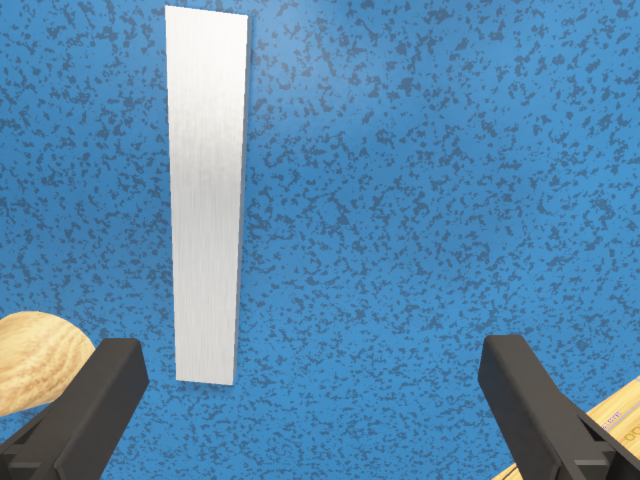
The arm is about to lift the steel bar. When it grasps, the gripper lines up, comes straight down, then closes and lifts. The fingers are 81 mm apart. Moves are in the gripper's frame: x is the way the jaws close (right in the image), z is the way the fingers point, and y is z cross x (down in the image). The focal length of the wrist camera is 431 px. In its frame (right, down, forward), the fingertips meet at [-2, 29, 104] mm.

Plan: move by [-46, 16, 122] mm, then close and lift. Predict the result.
It's held firmly, and lifts cleanly.

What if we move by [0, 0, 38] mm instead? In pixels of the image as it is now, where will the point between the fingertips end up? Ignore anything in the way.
[314, 281]

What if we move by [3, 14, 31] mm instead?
[324, 331]
